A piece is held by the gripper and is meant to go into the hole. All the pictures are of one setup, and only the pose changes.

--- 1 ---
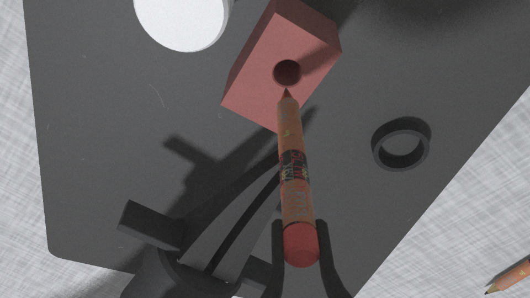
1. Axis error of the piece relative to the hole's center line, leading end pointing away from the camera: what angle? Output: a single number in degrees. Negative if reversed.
0.2
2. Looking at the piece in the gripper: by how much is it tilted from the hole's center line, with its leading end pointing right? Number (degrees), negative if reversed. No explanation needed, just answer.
-3.6
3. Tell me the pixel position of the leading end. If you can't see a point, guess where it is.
(286, 88)
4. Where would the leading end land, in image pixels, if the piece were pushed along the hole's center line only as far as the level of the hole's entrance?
(286, 77)
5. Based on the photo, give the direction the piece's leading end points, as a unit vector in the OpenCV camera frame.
[0.00, -0.62, 0.79]

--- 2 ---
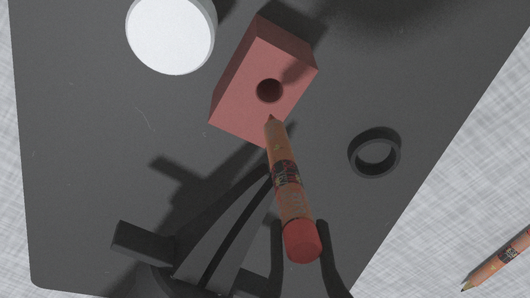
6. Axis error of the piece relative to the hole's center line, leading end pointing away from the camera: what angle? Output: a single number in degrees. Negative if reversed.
6.3
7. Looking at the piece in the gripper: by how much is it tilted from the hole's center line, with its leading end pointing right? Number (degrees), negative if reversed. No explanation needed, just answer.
-3.8
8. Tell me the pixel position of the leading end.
(270, 114)
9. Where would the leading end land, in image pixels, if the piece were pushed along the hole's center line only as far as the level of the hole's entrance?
(268, 94)
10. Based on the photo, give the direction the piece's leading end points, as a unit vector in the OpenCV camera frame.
[-0.08, -0.48, 0.88]

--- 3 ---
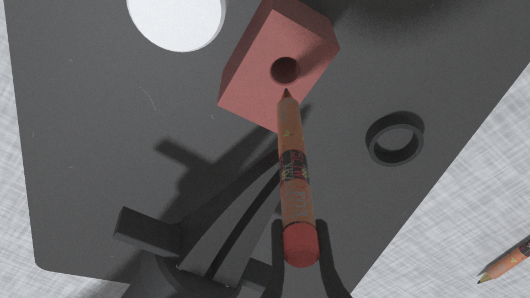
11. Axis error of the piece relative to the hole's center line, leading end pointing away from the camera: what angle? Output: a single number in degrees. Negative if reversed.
0.0
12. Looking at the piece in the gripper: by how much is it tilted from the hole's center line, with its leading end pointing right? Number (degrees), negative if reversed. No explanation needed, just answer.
0.0
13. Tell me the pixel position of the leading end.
(286, 88)
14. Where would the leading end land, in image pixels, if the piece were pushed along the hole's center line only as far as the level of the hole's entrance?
(285, 79)
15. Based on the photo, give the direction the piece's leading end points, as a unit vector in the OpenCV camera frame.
[0.00, -0.62, 0.79]

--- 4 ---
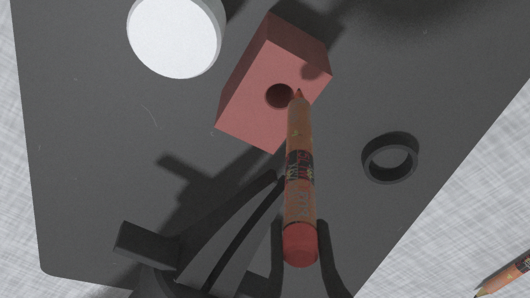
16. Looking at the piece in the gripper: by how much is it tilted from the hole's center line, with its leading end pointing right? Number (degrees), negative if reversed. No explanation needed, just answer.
2.5
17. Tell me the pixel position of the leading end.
(298, 89)
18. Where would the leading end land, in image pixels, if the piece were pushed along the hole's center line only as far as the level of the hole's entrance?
(298, 81)
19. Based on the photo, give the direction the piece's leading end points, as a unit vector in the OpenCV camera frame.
[0.07, -0.62, 0.78]

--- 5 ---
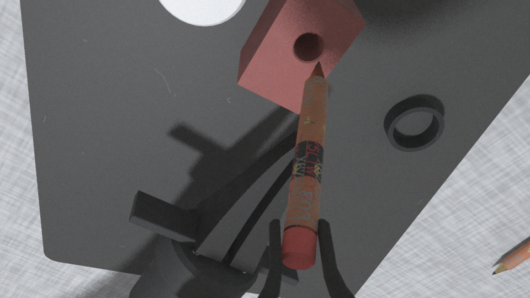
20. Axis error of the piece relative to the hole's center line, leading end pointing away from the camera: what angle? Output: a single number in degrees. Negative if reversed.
-7.3
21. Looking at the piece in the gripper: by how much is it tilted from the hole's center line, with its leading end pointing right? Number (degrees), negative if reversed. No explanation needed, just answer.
11.8
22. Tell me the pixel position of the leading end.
(318, 62)
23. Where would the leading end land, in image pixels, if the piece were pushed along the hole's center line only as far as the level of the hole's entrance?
(315, 49)
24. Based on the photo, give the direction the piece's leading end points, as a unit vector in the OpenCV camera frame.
[0.16, -0.74, 0.65]

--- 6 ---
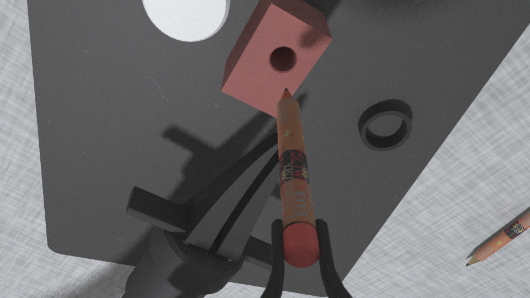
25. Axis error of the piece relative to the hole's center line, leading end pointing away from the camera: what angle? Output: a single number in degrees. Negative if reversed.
0.0
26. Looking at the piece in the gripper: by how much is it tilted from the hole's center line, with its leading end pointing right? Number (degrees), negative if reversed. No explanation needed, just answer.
0.0
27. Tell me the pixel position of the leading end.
(286, 88)
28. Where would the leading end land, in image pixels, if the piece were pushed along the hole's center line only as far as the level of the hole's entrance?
(283, 59)
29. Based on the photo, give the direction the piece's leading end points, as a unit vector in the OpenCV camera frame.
[0.00, -0.62, 0.79]

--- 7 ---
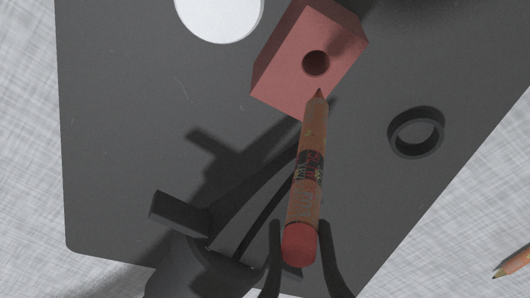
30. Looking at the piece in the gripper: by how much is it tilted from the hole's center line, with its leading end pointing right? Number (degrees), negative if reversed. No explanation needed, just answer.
7.9
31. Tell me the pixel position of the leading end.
(319, 88)
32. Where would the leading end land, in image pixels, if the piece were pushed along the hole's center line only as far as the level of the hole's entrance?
(315, 66)
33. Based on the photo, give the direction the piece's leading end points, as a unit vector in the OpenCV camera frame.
[0.18, -0.62, 0.77]

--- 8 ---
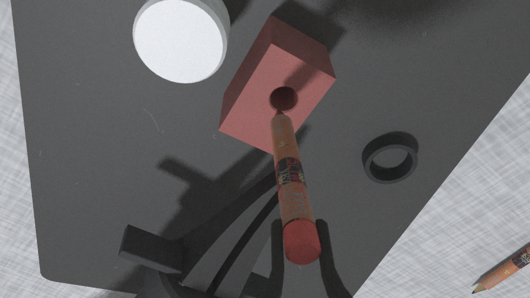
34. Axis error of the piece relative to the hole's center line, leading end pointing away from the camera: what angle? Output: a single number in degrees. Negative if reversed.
7.4
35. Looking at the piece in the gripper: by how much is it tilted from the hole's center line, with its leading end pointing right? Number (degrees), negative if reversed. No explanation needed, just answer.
-2.8
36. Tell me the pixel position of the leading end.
(278, 109)
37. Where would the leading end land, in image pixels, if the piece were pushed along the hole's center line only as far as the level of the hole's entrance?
(277, 99)
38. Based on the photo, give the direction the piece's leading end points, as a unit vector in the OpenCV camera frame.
[-0.04, -0.51, 0.86]
